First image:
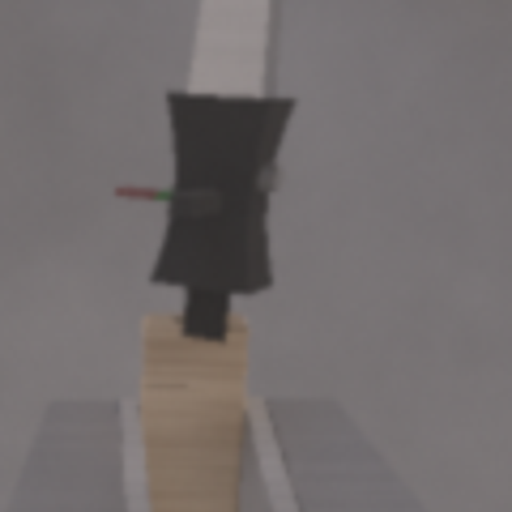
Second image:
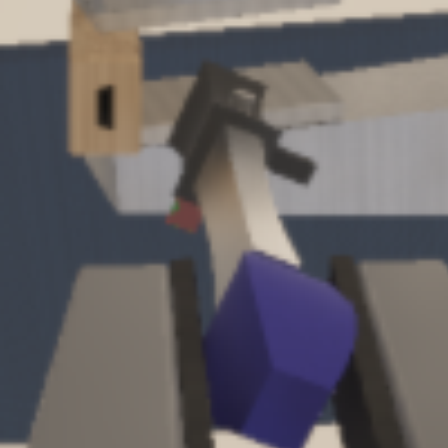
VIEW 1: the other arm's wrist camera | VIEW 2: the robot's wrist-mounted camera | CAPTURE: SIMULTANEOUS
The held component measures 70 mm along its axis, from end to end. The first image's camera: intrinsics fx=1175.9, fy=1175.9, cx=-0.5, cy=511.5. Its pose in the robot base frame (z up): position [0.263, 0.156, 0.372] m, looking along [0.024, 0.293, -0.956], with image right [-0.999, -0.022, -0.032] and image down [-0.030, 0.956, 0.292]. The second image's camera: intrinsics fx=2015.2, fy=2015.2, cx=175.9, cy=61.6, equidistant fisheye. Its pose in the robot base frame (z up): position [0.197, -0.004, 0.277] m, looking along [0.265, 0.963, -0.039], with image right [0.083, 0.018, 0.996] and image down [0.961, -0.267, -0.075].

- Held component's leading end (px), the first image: [205, 338]
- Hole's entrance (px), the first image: [194, 319]
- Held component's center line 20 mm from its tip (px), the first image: [232, 86]
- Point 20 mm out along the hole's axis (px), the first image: [205, 88]
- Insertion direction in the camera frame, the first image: [0.01, 0.94, 0.34]
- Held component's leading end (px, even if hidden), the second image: [213, 102]
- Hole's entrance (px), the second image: [105, 107]
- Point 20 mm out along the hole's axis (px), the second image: [107, 185]
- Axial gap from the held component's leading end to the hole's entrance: 0.2 mm
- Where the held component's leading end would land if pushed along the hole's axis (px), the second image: [213, 101]
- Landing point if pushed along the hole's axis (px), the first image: [205, 341]
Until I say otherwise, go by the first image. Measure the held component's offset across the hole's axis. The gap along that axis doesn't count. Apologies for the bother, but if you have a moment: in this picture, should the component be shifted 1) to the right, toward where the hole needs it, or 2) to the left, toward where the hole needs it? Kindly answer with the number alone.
2
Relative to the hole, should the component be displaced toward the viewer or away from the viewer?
Away from the viewer
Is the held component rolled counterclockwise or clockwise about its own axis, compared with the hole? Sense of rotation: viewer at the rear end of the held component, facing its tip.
Clockwise
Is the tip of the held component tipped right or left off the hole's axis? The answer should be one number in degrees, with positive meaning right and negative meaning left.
-3
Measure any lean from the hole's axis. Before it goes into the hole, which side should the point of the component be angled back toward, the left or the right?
It should be angled back toward the right.
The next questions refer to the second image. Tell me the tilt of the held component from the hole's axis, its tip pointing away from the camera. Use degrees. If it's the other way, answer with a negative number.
3
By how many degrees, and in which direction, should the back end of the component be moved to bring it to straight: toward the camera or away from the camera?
3°, away from the camera
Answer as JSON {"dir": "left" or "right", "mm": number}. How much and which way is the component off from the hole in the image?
{"dir": "right", "mm": 9.8}
